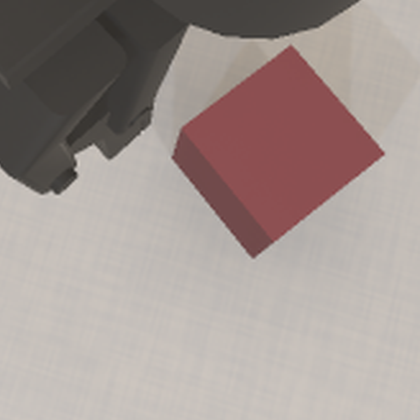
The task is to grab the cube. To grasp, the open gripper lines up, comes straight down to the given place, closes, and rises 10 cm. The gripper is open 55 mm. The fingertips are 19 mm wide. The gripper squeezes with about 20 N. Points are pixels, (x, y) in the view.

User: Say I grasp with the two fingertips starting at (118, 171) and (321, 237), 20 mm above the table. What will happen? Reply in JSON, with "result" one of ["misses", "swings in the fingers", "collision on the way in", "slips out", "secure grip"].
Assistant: {"result": "slips out"}
